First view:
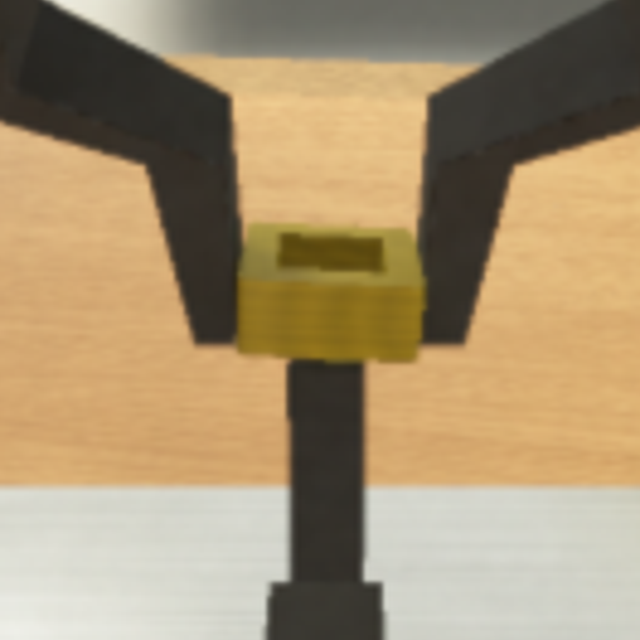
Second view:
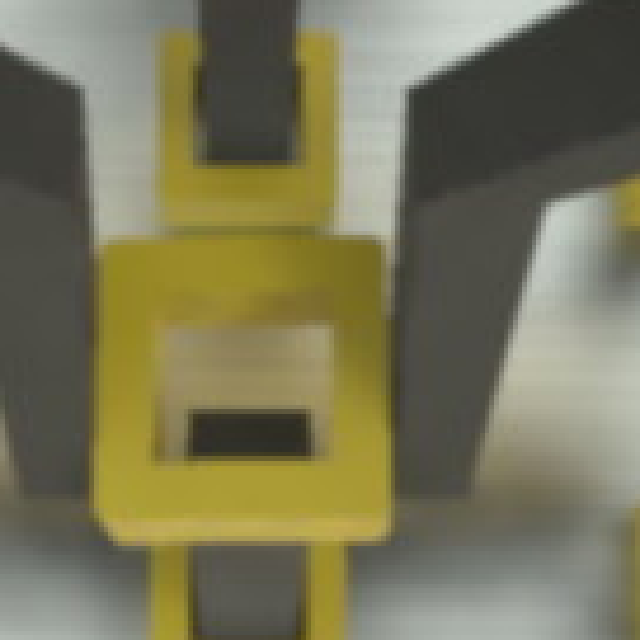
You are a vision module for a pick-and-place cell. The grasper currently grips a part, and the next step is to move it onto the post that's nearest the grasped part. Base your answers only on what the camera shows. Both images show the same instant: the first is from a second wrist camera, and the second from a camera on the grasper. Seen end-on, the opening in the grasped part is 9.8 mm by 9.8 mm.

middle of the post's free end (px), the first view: (326, 354)
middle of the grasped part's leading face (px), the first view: (327, 325)
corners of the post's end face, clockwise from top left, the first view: (289, 339), (364, 339), (366, 370), (286, 370)
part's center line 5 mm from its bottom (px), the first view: (330, 275)
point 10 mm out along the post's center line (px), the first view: (326, 256)
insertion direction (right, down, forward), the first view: [0.00, 0.94, 0.33]
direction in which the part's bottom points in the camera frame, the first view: [-0.05, 0.94, 0.34]
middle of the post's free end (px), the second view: (249, 471)
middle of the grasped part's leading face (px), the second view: (248, 407)
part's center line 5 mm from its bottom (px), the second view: (243, 385)
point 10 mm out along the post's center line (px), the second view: (249, 433)
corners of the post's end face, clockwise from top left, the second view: (187, 410), (311, 410), (312, 533), (186, 533)
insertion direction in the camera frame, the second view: [0.00, 0.26, 0.97]
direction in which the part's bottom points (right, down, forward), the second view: [0.05, 0.27, 0.96]
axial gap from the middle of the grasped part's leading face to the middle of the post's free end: 4 mm
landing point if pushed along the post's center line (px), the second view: (248, 423)
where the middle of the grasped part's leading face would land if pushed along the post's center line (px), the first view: (327, 366)
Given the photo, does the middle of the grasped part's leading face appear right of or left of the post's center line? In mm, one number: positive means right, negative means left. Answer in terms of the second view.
0
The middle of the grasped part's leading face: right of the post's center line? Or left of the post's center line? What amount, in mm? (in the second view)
0 mm
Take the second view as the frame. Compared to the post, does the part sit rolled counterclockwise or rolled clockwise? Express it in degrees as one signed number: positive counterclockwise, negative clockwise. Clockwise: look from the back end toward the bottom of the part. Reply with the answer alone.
0
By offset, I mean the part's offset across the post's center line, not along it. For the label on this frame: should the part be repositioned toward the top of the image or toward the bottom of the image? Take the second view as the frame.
Bottom
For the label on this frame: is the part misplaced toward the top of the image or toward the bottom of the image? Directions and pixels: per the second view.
Top
